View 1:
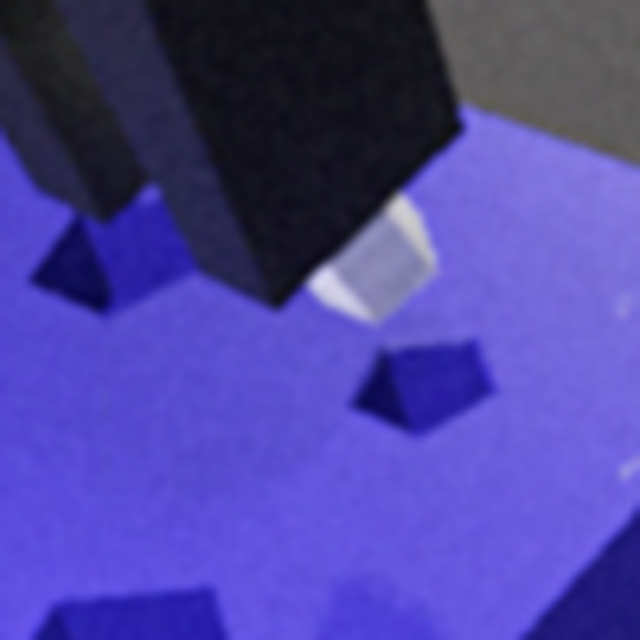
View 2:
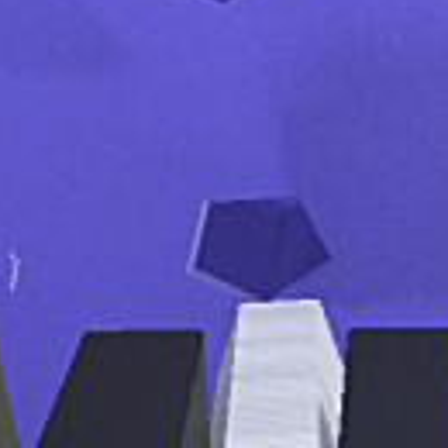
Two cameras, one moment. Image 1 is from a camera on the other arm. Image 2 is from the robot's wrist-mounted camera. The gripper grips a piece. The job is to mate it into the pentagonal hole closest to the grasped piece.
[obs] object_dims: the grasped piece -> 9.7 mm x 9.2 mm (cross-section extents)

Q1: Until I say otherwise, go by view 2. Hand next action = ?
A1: Swing the piece's tail end 18.7° away from the viewer, pivoting on its tip. Twist it 3.5° anticlockwise, as seen from its tail end. Move the piece 2.8 mm to the left and 0.8 mm toward the viewer. Then push it straight in.
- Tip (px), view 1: [381, 269]
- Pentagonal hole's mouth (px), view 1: [423, 382]
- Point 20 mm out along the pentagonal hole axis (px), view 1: [361, 178]
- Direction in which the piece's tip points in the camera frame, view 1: [0.33, 0.43, 0.84]
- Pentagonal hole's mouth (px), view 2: [258, 250]
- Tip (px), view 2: [280, 354]
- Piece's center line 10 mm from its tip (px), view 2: [276, 431]
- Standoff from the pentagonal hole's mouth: 9.4 mm
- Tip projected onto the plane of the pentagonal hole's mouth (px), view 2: [291, 260]
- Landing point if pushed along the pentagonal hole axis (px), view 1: [409, 360]

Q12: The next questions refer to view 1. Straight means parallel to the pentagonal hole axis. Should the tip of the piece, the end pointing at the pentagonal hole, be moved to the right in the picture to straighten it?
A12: No

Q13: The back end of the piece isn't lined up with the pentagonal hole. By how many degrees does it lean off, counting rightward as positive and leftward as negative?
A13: -17.3°

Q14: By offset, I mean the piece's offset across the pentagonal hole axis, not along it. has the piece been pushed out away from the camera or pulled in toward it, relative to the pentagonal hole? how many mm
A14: pushed out away from the camera, 2.9 mm

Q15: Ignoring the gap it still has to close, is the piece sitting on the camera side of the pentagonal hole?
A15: No

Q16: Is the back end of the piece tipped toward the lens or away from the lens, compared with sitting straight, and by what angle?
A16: Toward the lens, 7.2°
